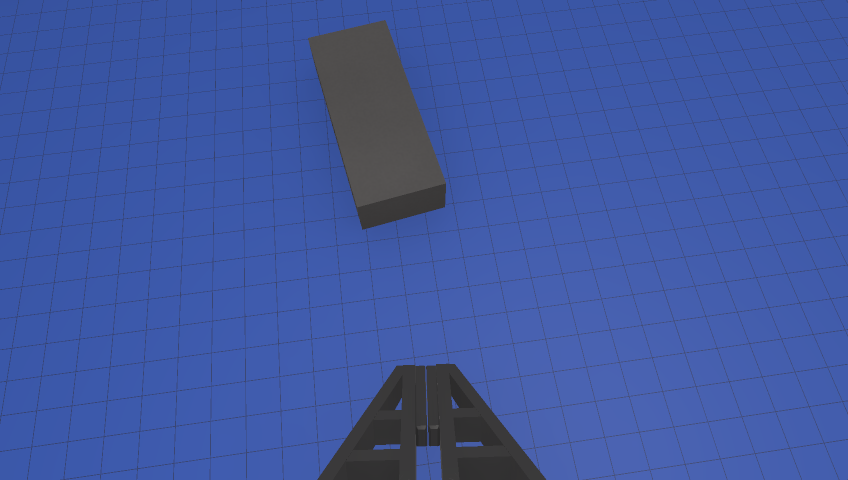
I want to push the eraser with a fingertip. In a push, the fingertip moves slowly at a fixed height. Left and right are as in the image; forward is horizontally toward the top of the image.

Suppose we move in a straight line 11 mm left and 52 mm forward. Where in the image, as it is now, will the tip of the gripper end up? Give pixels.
(385, 178)

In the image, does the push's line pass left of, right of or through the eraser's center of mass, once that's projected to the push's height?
Through it

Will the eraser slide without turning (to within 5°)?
Yes.

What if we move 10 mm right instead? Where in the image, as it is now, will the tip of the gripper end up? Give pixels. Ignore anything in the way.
(469, 373)

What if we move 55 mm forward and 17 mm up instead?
(425, 130)

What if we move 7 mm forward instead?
(425, 342)
